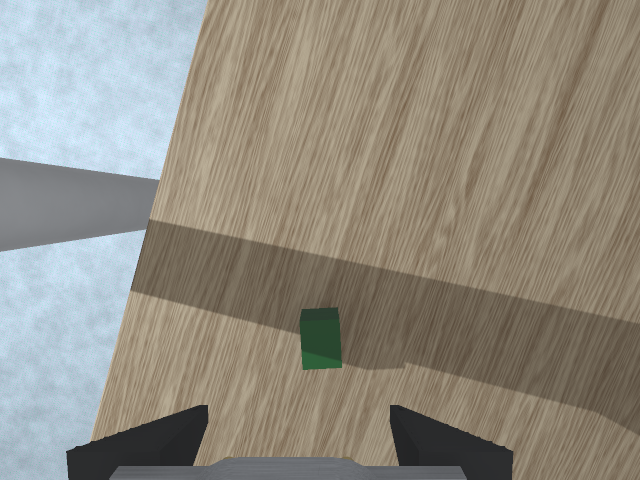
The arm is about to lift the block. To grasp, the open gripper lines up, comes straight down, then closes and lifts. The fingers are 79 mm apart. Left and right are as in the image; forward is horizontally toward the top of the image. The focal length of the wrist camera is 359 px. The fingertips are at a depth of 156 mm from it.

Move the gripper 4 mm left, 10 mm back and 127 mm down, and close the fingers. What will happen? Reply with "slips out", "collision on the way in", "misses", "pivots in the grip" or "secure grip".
secure grip

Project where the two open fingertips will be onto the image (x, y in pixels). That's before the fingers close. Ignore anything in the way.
[253, 330] and [353, 330]

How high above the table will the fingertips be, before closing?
6 mm
